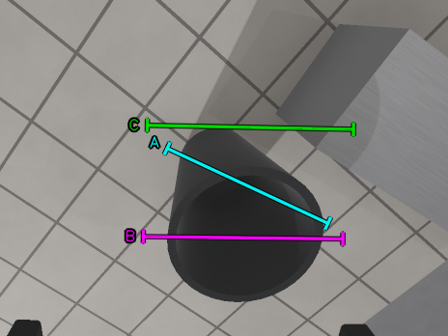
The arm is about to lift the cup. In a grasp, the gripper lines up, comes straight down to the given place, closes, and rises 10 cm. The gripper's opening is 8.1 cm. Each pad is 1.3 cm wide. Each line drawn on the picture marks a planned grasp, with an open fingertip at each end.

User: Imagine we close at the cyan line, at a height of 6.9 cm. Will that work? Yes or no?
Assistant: Yes
